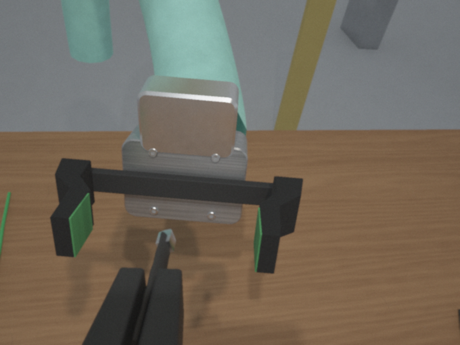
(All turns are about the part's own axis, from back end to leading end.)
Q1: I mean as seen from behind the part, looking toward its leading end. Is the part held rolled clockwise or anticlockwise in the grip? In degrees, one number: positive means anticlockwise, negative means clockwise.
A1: 16
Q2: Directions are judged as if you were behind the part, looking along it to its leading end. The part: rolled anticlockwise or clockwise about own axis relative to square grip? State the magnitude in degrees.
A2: 16° anticlockwise
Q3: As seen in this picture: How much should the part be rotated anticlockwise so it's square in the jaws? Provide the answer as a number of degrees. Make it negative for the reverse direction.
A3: -16
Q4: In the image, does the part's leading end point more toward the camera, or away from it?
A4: Away
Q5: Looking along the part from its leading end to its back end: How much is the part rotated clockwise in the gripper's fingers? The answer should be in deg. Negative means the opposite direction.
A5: 16
